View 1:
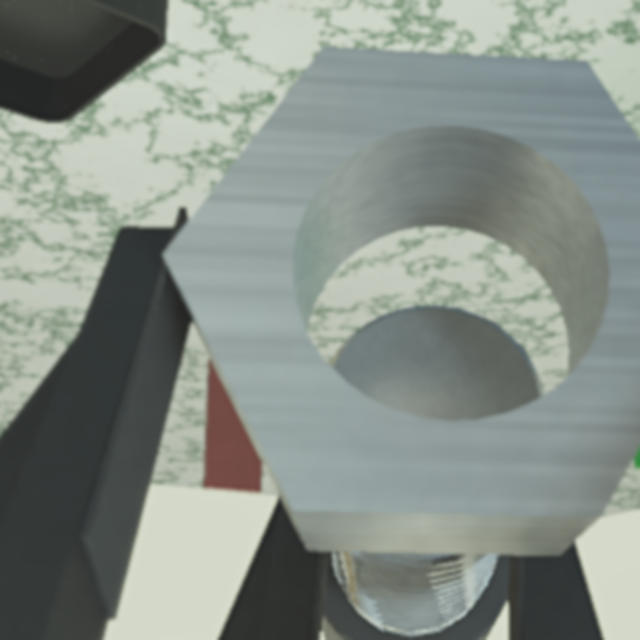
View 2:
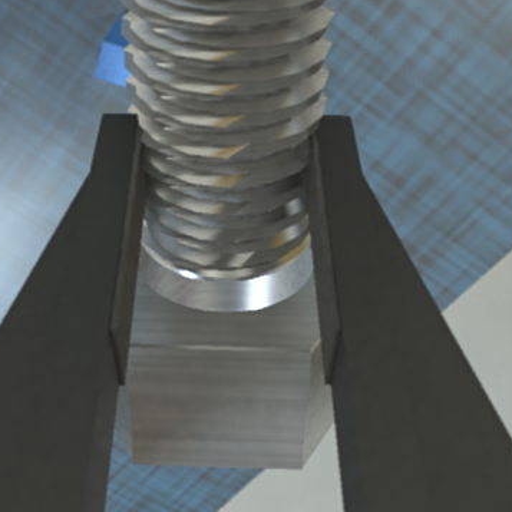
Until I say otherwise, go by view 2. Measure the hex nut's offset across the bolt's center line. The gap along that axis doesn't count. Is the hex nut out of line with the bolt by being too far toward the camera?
No

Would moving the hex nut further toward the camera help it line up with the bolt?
Yes

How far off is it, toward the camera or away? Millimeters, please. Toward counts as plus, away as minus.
-3 mm

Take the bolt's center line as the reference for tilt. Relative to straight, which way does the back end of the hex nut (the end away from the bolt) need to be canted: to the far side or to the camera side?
Far side

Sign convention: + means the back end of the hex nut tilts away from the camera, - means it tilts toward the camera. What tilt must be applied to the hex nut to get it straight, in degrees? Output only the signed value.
+4.9
